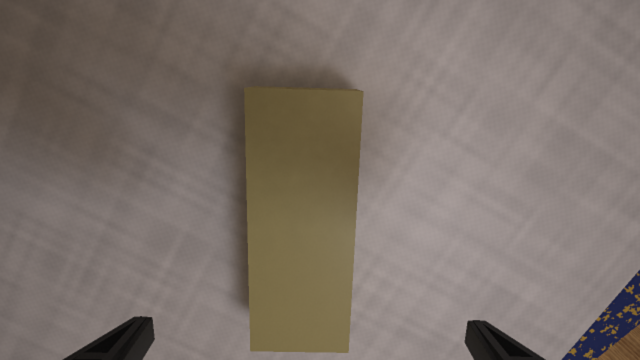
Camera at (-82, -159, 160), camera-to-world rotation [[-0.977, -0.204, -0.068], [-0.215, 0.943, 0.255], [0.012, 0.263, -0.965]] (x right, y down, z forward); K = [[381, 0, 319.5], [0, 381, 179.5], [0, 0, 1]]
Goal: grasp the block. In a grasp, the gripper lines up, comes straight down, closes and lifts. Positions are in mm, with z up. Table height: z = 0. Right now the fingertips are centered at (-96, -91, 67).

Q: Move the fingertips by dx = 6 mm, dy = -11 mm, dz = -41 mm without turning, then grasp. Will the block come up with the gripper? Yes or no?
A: No

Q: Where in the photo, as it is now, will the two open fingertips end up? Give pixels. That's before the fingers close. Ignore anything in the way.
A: (186, 231) and (418, 235)

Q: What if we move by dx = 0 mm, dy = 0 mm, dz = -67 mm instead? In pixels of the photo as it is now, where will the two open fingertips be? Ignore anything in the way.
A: (214, 232) and (409, 235)

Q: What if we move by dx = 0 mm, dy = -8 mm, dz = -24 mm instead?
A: (186, 262) and (445, 265)

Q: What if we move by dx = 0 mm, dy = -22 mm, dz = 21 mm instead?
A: (123, 303) and (535, 308)

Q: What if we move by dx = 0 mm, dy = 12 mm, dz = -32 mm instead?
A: (185, 301) and (422, 304)

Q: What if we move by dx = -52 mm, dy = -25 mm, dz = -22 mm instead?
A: (347, 248) and (611, 251)

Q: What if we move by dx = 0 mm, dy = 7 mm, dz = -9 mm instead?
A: (163, 329) and (447, 332)
